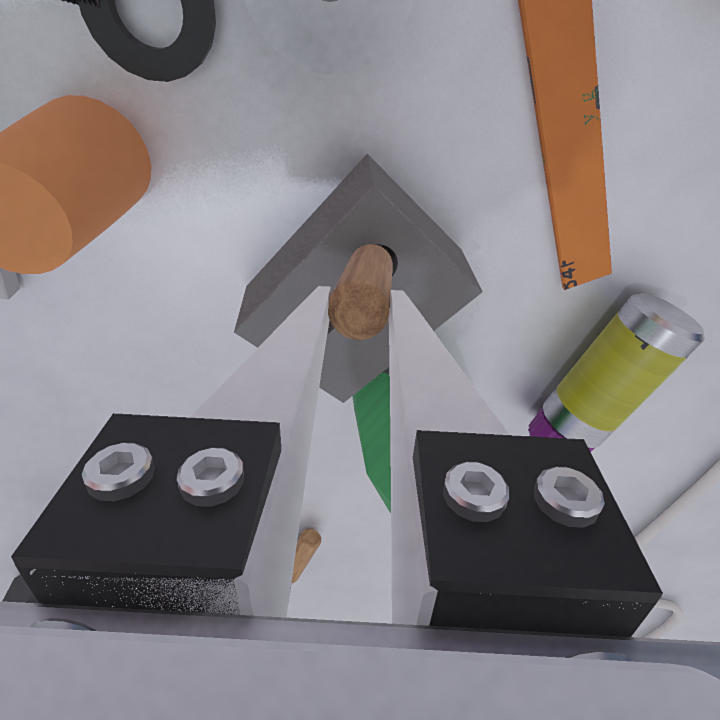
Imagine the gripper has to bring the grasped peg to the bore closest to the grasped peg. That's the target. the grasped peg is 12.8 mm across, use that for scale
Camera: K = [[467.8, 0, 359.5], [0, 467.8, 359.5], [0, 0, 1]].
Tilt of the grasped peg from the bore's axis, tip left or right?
Right
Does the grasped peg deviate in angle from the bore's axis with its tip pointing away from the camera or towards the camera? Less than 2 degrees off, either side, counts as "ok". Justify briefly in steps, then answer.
If it were straight, the grasped peg would be seen about 28° from end-on
It's seen about 12° from end-on
Its back end leans 28 - 12 = 16° towards the camera, so its tip points away from the camera
Final answer: Away
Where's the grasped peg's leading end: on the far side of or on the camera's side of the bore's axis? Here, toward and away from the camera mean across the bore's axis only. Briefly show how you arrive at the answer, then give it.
Tip at (371,265), bore at (375,264)
Gap along the axis ≈ 1.6 mm
Pushed straight in, it lands at (370,262)
Its miss has a component of 2.6 px towards the camera
Scale that way ≈ 3.01 px/mm
Offset = 2.6 / 3.01 = 0.9 mm
Final answer: Camera's side
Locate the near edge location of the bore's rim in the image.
(372,244)
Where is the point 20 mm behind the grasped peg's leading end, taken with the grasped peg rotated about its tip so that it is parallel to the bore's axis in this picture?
(376,301)
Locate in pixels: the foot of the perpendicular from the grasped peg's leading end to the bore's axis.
(376,267)
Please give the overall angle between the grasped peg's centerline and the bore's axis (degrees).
18
